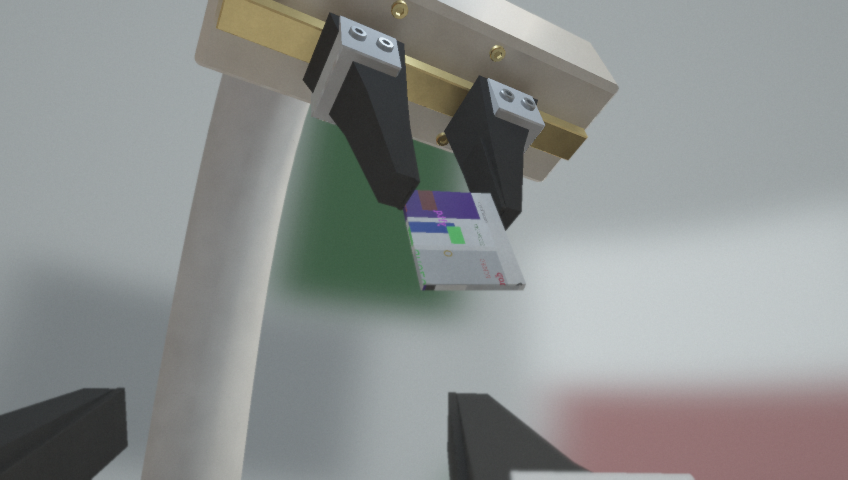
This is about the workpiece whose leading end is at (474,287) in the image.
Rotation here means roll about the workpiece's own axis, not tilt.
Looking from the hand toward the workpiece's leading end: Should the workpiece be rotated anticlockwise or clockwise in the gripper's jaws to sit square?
Anticlockwise
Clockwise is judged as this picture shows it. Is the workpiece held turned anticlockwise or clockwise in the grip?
Anticlockwise
